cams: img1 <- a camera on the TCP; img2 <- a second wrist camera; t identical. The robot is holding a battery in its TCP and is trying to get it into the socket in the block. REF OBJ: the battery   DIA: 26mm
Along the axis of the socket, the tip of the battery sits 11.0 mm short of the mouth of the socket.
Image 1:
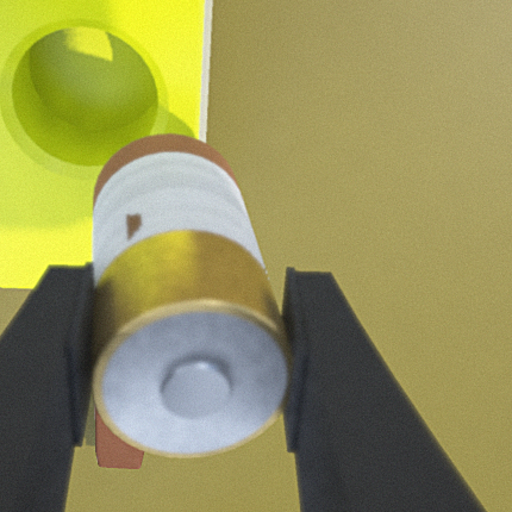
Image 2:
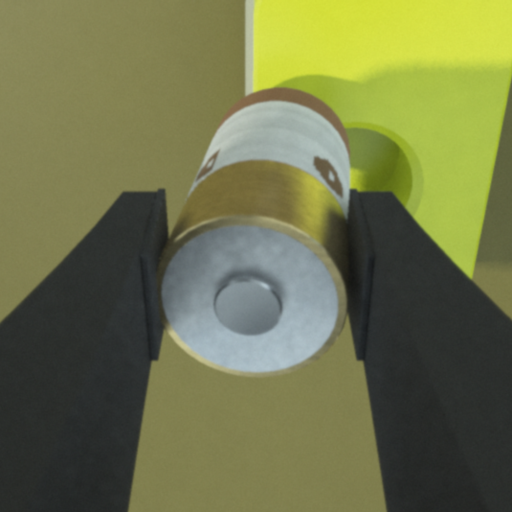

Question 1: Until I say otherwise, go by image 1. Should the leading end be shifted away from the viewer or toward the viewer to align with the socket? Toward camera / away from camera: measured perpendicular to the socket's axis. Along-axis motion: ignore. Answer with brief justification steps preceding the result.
Image 1: leading end at [166, 200], socket at [83, 104]
Image 2: leading end at [281, 153], socket at [351, 190]
Let g be the gap along the axis, d the offset away from image 1's camera, and s the offset to the right in image 1
s ≈ 17.7 mm
In image 1 it looks 10.9 mm out along the axis: 0.39 g + 0.91 d - 0.14 s = 10.9
In image 2 it looks -10.3 mm out along the axis: 0.45 g - 0.79 d - 0.42 s = -10.3
Solving: g = 11.1 mm, d = 9.9 mm
Answer: Toward
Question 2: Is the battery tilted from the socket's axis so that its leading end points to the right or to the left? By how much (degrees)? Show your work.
Leading end at [166, 200]
50 mm back along its center line: [195, 386]
If it were straight, that would be at [149, 388]
The difference has a component of 44.0 px to the right
At about 7.87 px/mm, that's 44.0 / 7.87 = 5.6 mm
Its rear end leans asin(5.6 / 50) = 6° that way, so its leading end points to the left
Answer: Left, 6 deg
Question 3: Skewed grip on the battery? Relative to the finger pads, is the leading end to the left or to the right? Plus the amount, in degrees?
Left, 7 deg
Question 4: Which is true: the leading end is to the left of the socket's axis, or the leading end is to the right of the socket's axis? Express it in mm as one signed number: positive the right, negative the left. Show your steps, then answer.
Leading end at [166, 200], socket at [83, 104]
Gap along the axis ≈ 11.0 mm
Pushed straight in, it lands at [168, 172]
Its miss has a component of 96.1 px to the right
Scale that way ≈ 5.41 px/mm
Offset = 96.1 / 5.41 = 17.8 mm
Answer: +17.8
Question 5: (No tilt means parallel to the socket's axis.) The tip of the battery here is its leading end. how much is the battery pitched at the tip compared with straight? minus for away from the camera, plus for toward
-2°
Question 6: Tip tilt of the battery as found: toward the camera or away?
As found, the tip is tilted 2° away from the camera.
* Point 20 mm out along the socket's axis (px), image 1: [68, 150]
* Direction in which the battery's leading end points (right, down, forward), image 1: [-0.10, -0.54, 0.84]
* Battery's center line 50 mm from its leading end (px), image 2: [248, 303]
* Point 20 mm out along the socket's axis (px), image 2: [362, 237]
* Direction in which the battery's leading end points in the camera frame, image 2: [0.11, -0.52, 0.85]
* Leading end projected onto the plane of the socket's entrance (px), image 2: [280, 131]
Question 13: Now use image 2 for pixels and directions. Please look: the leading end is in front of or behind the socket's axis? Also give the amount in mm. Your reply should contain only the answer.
In front, 16.1 mm
